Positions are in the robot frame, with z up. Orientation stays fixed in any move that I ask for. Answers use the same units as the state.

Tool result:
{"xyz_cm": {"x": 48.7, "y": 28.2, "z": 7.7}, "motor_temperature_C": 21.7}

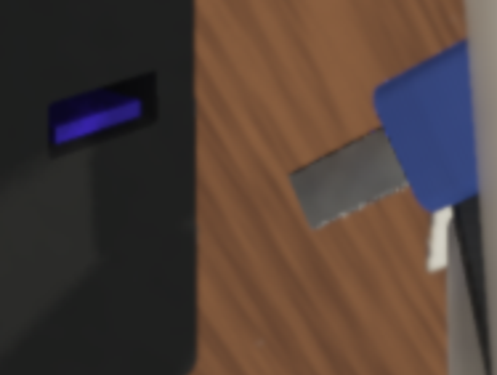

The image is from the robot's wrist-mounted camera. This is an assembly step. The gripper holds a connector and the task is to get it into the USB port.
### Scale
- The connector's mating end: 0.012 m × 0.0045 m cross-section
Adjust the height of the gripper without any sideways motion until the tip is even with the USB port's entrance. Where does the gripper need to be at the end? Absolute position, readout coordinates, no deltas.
{"x": 48.7, "y": 28.2, "z": 4.9}

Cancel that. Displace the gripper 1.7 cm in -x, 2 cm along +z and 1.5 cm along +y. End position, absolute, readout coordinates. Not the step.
{"x": 47.0, "y": 29.7, "z": 9.7}
